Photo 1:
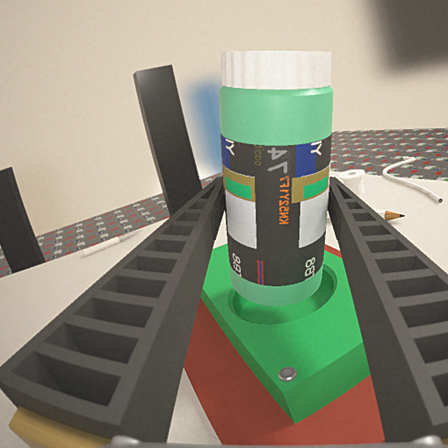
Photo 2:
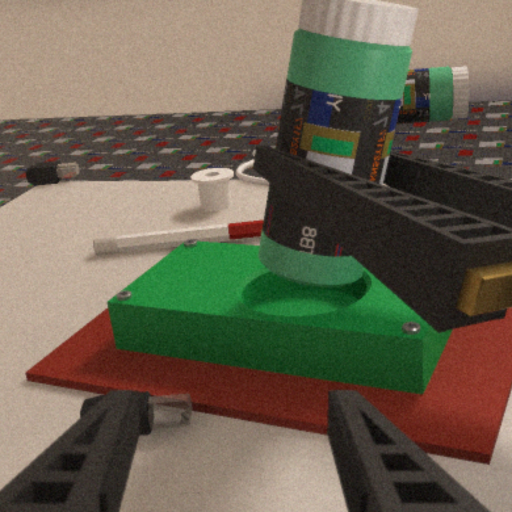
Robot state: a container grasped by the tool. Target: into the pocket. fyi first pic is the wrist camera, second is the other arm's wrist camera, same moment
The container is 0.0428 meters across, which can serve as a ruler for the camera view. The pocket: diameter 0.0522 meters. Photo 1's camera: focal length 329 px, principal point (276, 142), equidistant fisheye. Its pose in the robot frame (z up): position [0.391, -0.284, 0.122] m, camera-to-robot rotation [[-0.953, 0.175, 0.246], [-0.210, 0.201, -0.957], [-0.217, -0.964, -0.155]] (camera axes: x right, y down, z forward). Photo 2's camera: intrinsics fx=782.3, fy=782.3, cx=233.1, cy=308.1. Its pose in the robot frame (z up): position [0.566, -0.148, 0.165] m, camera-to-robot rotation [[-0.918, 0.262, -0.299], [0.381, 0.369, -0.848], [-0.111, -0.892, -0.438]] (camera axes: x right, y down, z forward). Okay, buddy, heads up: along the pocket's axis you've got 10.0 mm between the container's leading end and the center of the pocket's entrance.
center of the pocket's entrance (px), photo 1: (281, 287)
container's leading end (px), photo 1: (276, 278)
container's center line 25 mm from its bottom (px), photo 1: (276, 234)
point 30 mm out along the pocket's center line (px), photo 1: (268, 236)
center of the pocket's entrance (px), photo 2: (303, 285)
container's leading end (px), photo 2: (309, 267)
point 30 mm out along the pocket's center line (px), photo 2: (297, 217)
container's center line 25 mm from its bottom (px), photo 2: (320, 208)
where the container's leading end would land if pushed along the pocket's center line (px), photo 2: (311, 289)
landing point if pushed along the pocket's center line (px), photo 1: (280, 294)

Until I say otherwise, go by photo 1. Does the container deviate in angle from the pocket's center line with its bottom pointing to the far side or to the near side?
far side

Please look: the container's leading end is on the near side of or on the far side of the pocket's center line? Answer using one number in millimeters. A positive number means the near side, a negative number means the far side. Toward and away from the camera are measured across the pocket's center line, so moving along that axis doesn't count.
5.7

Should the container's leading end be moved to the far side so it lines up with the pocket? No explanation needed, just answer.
yes

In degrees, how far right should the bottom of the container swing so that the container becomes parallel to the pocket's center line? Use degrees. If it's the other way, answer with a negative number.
11

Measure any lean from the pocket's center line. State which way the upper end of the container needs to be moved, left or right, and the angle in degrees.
Left, 11 degrees

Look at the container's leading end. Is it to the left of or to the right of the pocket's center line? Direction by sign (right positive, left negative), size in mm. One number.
-1.4
